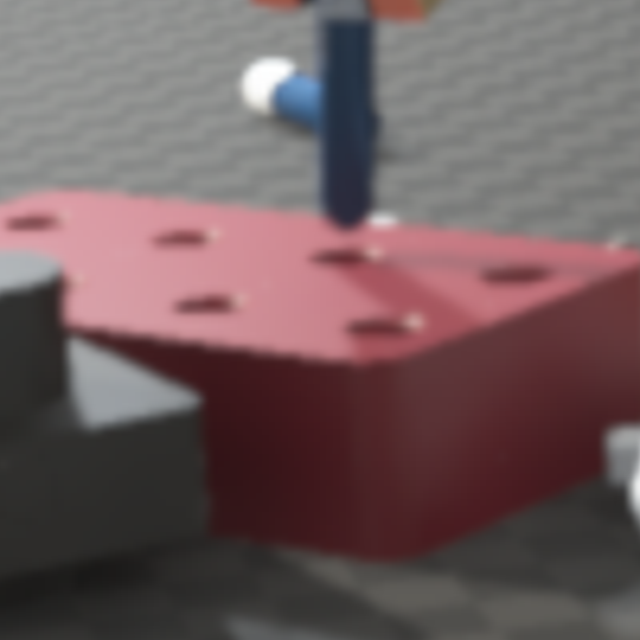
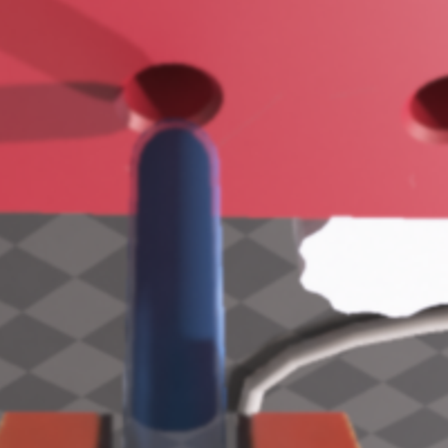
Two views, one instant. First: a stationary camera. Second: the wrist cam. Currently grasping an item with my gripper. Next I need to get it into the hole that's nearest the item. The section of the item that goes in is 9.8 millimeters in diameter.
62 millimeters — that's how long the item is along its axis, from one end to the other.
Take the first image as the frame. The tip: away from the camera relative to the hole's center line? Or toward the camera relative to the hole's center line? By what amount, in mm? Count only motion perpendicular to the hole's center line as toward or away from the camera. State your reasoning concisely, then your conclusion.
The first image: tip at (346, 234), hole at (346, 256)
The second image: tip at (174, 128), hole at (169, 100)
Let g be the gap along the axis, d the offset away from the first image's camera, and s the offset to the right in the first image
s ≈ 0.3 mm
In the first image it looks 3.6 mm out along the axis: 0.97 g + 0.23 d = 3.6
In the second image it looks 0.3 mm across the axis (right is positive): 0.49 d - 0.87 s = 0.3
Solving: g = 3.4 mm, d = 1.1 mm
=> 1.1 mm away
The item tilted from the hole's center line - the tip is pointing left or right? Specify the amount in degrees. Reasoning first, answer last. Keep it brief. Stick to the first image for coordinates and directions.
Tip at (346, 234)
30 mm back along its center line: (347, 50)
If it were straight, that would be at (333, 51)
The difference has a component of 14.5 px right
At about 6.27 px/mm, that's 14.5 / 6.27 = 2.3 mm
Its rear end leans asin(2.3 / 30) = 4° that way, so its tip points left
=> 4° left
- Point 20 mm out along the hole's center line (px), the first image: (337, 135)
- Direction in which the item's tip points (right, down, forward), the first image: [0.01, 0.98, 0.21]
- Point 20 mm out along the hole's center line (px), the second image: (180, 242)
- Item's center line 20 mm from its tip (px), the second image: (174, 280)
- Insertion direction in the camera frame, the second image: [-0.06, -0.68, 0.73]
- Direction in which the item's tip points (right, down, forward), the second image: [0.00, -0.71, 0.71]
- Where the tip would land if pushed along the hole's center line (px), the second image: (172, 106)
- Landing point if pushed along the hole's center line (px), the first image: (348, 254)
